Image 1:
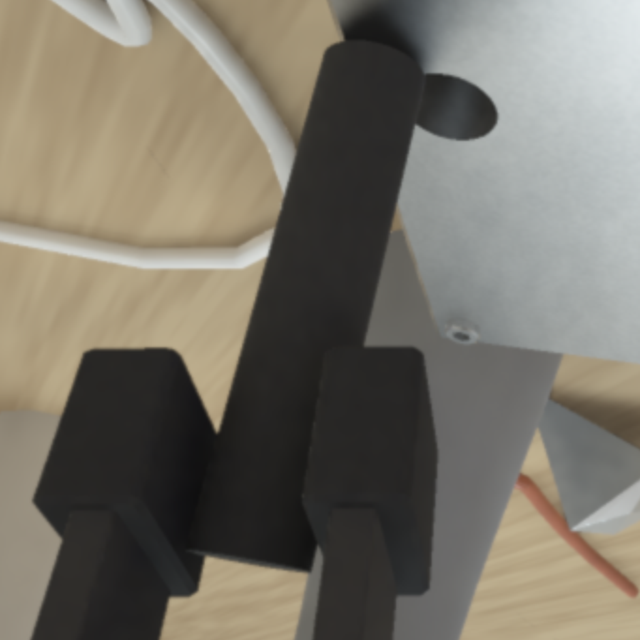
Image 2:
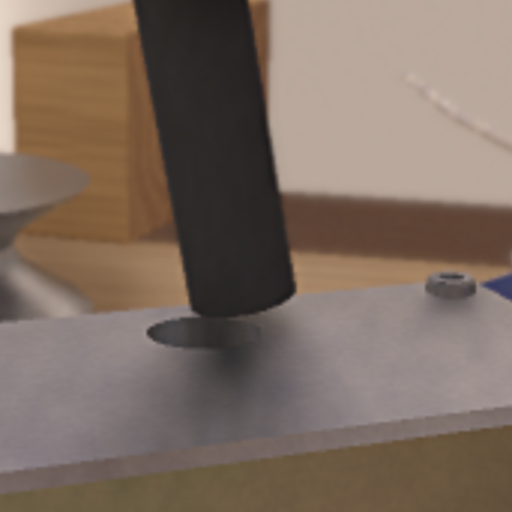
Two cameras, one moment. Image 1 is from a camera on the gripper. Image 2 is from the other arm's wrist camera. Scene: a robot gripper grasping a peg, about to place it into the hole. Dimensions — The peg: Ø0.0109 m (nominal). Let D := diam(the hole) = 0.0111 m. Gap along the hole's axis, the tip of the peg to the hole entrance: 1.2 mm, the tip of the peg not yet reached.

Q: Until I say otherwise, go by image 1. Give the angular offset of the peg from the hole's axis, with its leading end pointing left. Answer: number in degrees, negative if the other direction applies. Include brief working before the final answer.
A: Leading end at [374, 69]
50 mm back along its center line: [249, 560]
If it were straight, that would be at [200, 534]
The difference has a component of 52.0 px right
At about 12.32 px/mm, that's 52.0 / 12.32 = 4.2 mm
Its tail end leans asin(4.2 / 50) = 5° that way, so its leading end points left
Answer: 5

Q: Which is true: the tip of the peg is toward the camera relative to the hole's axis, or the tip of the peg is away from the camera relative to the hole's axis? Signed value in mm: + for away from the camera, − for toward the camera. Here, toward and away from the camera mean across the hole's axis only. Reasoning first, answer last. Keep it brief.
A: Image 1: leading end at [374, 69], hole at [448, 108]
Image 2: leading end at [243, 297], hole at [204, 332]
Let g be the gap along the axis, d the offset away from image 1's camera, and s the offset to the right in image 1
s ≈ -8.8 mm
In image 1 it looks -1.5 mm out along the axis: 0.79 g + 0.62 d + 0.03 s = -1.5
In image 2 it looks 3.9 mm across the axis (right is positive): -1.0 d - 0.05 s = 3.9
Solving: g = 1.2 mm, d = -3.5 mm
Answer: -3.5

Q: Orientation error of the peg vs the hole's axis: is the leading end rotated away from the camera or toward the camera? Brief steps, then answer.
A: If it were straight, the peg would be seen about 51° from end-on
It's seen about 61° from end-on
Its tail end leans 61 - 51 = 10° away from the camera, so its leading end points toward the camera
Answer: Toward

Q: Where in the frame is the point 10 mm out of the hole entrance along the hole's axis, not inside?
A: [426, 180]

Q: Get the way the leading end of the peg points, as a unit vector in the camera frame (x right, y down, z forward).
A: [0.16, -0.91, 0.38]

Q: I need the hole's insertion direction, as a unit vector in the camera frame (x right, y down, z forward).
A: [0.19, -0.82, 0.54]

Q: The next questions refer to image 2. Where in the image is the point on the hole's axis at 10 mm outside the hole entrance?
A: [205, 231]

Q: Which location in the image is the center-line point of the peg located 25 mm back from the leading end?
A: [200, 56]

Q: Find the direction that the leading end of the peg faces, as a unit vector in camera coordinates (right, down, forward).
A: [0.13, 0.93, 0.33]

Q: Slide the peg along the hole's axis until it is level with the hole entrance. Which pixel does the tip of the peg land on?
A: [243, 308]

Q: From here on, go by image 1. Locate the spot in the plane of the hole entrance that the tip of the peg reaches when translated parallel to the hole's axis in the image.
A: [377, 61]

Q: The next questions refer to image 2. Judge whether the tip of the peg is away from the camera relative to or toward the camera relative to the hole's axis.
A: Away

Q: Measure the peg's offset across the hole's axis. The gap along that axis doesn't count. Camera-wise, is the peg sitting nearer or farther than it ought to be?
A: farther

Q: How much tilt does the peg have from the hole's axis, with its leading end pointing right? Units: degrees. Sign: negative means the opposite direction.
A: 10

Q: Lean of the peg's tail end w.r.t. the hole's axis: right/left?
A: Left
